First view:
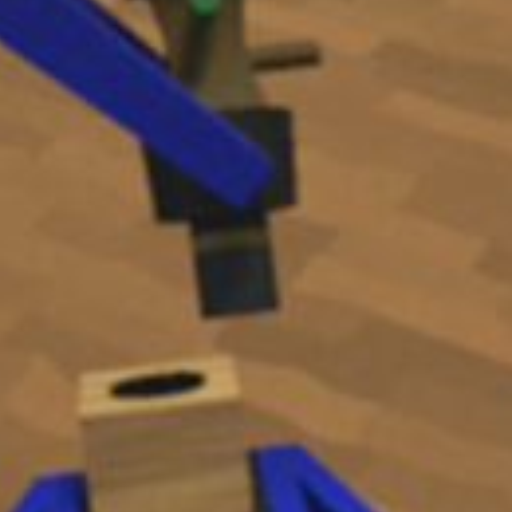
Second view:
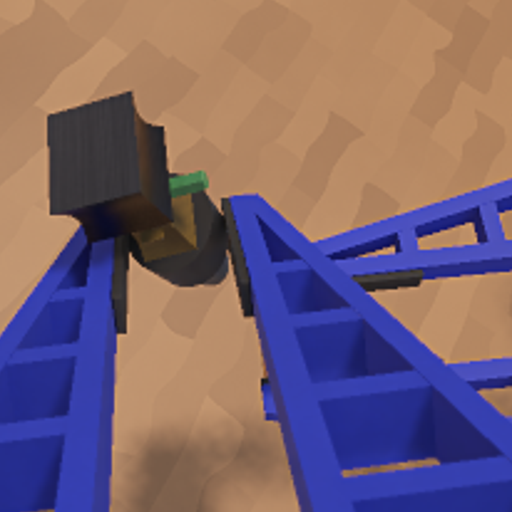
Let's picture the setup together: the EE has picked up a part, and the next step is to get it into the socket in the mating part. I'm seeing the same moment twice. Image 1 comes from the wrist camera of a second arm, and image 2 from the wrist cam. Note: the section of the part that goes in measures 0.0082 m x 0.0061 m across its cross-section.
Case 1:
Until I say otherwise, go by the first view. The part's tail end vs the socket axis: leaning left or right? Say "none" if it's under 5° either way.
none

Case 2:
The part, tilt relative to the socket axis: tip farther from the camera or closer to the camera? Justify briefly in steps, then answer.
If it were straight, the part would be seen about 73° from end-on
It's seen about 92° from end-on
Its tail end leans 92 - 73 = 19° farther from the camera, so its tip points closer to the camera
Final answer: closer

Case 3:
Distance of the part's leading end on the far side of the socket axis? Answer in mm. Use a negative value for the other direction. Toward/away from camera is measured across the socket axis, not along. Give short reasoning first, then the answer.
The first view: tip at (240, 315), socket at (157, 385)
The second view: tip at (212, 263), socket at (301, 310)
Let g be the gap along the axis, d the offset away from the first view's camera, and s the offset to the right in the first view
s ≈ 8.8 mm
In the first view it looks 6.0 mm out along the axis: 0.95 g + 0.33 d - 0.01 s = 6.0
In the second view it looks -15.9 mm across the axis (right is positive): -0.96 d - 0.28 s = -15.9
Solving: g = 1.5 mm, d = 14.0 mm
Final answer: 14.0

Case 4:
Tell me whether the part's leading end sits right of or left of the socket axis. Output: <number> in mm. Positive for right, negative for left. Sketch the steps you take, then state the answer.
Tip at (240, 315), socket at (157, 385)
Gap along the axis ≈ 1.6 mm
Pushed straight in, it lands at (242, 329)
Its miss has a component of 90.6 px right
Scale that way ≈ 10.28 px/mm
Offset = 90.6 / 10.28 = 8.8 mm
Final answer: 8.8

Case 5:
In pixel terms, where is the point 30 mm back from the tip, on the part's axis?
(202, 25)

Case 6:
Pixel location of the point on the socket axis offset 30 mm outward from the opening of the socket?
(117, 64)

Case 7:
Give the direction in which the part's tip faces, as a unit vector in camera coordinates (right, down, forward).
[0.13, 0.99, -0.06]

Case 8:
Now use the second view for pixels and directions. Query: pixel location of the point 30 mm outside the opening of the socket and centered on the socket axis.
(312, 238)

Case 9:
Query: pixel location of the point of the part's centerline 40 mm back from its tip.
(112, 170)

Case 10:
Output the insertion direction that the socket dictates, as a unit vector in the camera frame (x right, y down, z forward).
[0.04, 0.56, 0.83]

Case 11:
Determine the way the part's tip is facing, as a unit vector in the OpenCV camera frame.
[0.36, 0.49, 0.80]

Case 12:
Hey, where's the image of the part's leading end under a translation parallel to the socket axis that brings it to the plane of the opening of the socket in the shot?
(212, 266)

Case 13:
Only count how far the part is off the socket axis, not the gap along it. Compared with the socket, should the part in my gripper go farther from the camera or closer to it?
It should go closer to the camera.

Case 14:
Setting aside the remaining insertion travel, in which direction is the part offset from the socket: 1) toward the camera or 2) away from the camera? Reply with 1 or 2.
2
